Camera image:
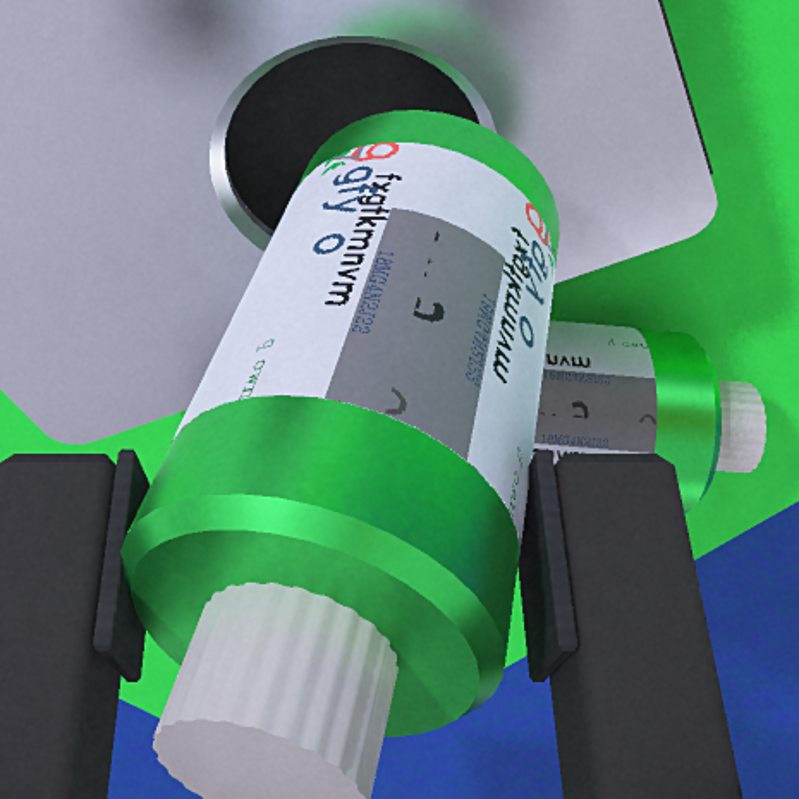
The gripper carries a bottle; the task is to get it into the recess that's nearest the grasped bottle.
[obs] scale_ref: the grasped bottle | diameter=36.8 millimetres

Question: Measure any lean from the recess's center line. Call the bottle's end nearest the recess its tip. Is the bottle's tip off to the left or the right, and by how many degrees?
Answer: The right, 15°

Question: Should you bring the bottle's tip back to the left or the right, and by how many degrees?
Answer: The left, 15°

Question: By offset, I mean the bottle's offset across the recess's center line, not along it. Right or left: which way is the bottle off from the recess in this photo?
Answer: It's off to the right.

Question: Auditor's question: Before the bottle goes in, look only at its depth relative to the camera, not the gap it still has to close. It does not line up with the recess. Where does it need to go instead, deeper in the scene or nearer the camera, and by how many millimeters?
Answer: Nearer the camera, 2.3 mm

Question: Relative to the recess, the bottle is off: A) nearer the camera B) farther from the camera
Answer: B
